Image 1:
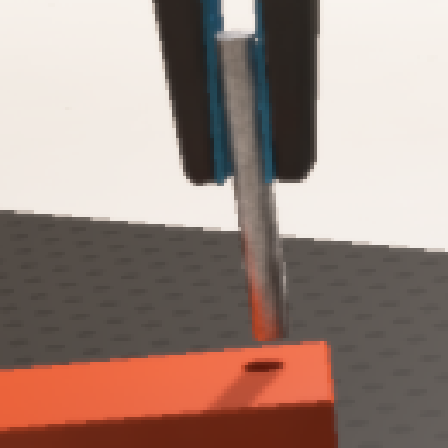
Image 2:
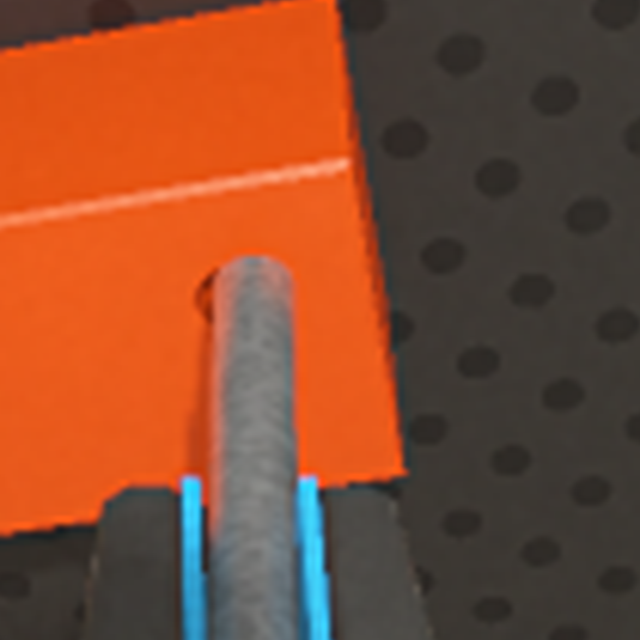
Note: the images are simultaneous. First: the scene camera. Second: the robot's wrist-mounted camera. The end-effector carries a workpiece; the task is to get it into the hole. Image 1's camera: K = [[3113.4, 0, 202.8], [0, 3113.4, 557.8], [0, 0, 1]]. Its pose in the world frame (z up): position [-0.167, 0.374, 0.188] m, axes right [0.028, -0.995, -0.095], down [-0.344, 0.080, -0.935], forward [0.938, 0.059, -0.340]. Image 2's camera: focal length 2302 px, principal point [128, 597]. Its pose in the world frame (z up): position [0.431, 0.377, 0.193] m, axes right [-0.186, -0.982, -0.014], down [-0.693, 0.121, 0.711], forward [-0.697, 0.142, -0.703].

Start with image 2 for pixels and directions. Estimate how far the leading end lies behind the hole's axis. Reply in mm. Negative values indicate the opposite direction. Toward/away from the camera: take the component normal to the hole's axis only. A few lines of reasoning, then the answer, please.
Image 2: leading end at [254, 287], hole at [236, 300]
Image 1: leading end at [272, 334], hole at [262, 365]
Let g be the gap along the axis, d the offset away from image 2's camera, and s the offset to the right in image 2
s ≈ 1.4 mm
In image 2 it looks -1.0 mm out along the axis: 0.62 g + 0.79 d = -1.0
In image 1 it looks 4.9 mm out along the axis: 0.96 g - 0.28 d - 0.05 s = 4.9
Solving: g = 3.9 mm, d = -4.3 mm
Answer: -4.3
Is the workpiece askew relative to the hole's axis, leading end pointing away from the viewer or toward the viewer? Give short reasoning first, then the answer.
Leading end at [254, 287]
30 mm back along its center line: [252, 566]
If it were straight, that would be at [264, 555]
The difference has a component of 11.2 px away from the viewer
At about 10.31 px/mm, that's 11.2 / 10.31 = 1.1 mm
Its rear end leans asin(1.1 / 30) = 2° that way, so its leading end points toward the viewer
Answer: Toward
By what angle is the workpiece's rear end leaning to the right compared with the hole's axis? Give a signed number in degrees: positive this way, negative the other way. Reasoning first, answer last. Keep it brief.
Leading end at [254, 287]
30 mm back along its center line: [252, 566]
If it were straight, that would be at [264, 555]
The difference has a component of 12.5 px to the left
At about 14.46 px/mm, that's 12.5 / 14.46 = 0.9 mm
Its rear end leans asin(0.9 / 30) = 2° that way, so its leading end points to the right
Answer: -2
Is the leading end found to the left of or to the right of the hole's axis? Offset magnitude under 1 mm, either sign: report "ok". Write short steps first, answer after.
Leading end at [254, 287], hole at [236, 300]
Gap along the axis ≈ 3.9 mm
Pushed straight in, it lands at [252, 257]
Its miss has a component of 17.9 px to the right
Scale that way ≈ 12.5 px/mm
Offset = 17.9 / 12.5 = 1.4 mm
Answer: Right
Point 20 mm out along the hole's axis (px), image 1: [251, 245]
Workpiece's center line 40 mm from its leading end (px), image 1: [241, 94]
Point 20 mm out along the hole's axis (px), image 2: [241, 466]
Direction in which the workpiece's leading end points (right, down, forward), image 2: [0.04, -0.74, 0.68]
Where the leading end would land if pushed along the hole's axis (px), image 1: [274, 357]
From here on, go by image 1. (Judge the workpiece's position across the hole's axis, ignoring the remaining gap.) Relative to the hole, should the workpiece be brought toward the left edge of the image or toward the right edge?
It should be brought toward the left edge.
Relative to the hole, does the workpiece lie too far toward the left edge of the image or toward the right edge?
It lies too far toward the right edge.
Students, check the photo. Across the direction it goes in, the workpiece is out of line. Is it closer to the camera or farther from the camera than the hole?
Farther
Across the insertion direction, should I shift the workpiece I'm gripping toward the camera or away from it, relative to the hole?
I should shift it toward the camera.
